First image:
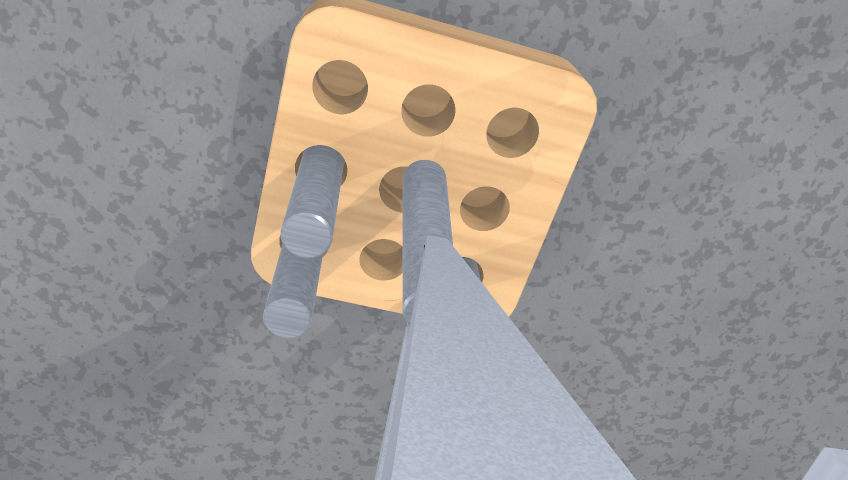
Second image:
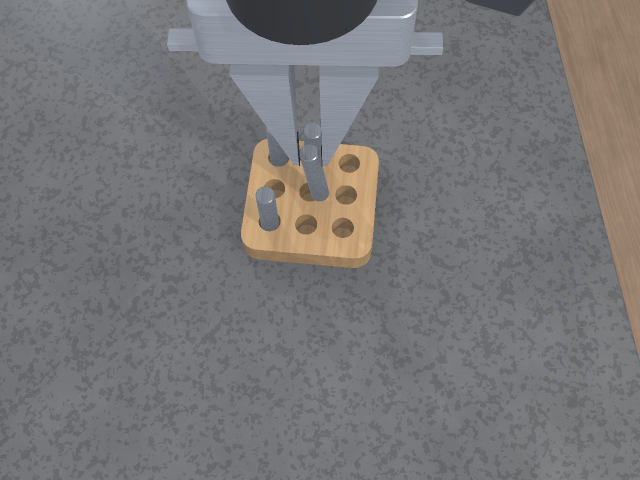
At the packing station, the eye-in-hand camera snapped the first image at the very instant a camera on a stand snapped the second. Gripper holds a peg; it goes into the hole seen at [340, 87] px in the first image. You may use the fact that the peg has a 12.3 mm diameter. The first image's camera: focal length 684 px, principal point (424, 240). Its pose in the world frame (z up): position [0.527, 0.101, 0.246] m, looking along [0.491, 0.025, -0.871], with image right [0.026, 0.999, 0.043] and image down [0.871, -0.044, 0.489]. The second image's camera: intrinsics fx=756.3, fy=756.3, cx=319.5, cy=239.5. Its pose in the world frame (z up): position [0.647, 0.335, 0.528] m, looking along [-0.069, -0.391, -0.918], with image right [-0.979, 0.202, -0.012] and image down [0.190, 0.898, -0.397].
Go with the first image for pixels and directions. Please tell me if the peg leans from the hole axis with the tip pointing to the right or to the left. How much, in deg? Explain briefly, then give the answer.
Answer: Tip at (424, 177)
20 mm back along its center line: (426, 217)
If it were straight, that would be at (427, 210)
The difference has a component of 1.0 px to the left
At about 3.89 px/mm, that's 1.0 / 3.89 = 0.3 mm
Its back end leans asin(0.3 / 20) = 1° that way, so its tip points to the right
Final answer: Right, 1°
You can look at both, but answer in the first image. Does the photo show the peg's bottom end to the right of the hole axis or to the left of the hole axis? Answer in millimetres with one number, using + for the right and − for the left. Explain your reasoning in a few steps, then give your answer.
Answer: Tip at (424, 177), hole at (340, 87)
Gap along the axis ≈ 5.6 mm
Pushed straight in, it lands at (423, 169)
Its miss has a component of 85.2 px to the right
Scale that way ≈ 3.6 px/mm
Offset = 85.2 / 3.6 = 23.7 mm
Final answer: +23.7
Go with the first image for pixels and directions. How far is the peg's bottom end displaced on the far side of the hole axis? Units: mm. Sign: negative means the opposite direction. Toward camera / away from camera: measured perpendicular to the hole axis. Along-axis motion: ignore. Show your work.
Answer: The first image: tip at (424, 177), hole at (340, 87)
The second image: tip at (320, 193), hole at (349, 163)
Let g be the gap along the axis, d the offset away from the first image's camera, and s the offset to the right in the first image
s ≈ 23.7 mm
In the first image it looks 18.6 mm out along the axis: 0.3 g + 0.93 d - 0.2 s = 18.6
In the second image it looks -21.3 mm out along the axis: 0.49 g - 0.16 d - 0.86 s = -21.3
Solving: g = 5.7 mm, d = 23.3 mm
Final answer: +23.3
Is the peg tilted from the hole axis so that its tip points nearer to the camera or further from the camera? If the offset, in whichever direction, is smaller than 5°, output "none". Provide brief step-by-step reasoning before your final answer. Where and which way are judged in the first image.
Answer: If it were straight, the peg would be seen about 24° from end-on
It's seen about 31° from end-on
Its back end leans 31 - 24 = 7° further from the camera, so its tip points nearer to the camera
Final answer: Nearer
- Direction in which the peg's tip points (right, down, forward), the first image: [-0.02, -0.58, 0.81]
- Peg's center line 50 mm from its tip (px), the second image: (310, 157)
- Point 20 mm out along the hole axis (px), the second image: (349, 148)
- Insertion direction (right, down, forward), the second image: [0.01, 0.40, 0.92]
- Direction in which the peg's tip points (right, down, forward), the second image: [0.13, 0.39, 0.91]
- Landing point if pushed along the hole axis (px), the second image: (320, 197)
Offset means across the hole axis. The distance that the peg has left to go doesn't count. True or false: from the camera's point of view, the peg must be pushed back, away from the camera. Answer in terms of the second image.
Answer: True
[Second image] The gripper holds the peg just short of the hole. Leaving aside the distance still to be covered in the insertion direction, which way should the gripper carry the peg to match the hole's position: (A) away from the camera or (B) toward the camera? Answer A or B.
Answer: A
